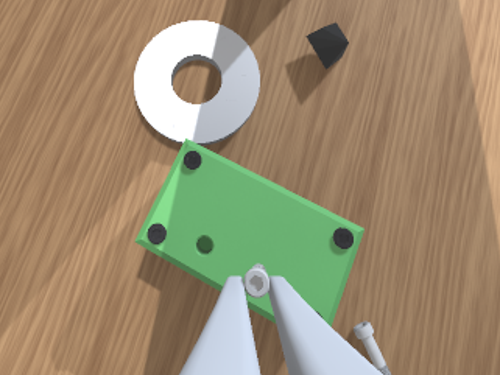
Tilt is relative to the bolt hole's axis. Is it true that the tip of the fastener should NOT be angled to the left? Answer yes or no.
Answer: no

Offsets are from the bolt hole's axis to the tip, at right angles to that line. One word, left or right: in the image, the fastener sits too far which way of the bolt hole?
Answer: right

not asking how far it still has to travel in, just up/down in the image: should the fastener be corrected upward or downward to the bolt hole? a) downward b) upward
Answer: b

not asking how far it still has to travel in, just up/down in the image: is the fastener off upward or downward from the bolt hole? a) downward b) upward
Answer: a

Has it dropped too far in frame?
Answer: Yes
